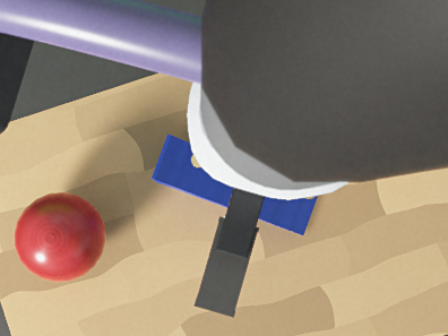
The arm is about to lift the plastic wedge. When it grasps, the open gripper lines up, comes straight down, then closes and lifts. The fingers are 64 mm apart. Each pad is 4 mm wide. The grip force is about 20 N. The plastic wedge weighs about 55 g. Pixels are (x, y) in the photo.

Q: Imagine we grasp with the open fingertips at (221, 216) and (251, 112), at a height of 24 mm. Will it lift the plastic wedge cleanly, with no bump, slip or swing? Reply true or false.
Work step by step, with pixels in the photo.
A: Way in: clear.
The fingers overlap it by 3 mm from their tips.
Width at the pads: 26 mm
Once gripped, the pads press on it about 5° from head-on.
Weight: about 55 g
Center of mass: (216, 180), 9 mm horizontally from the middle of where it's gripped
The pads can hold that.
Answer: true
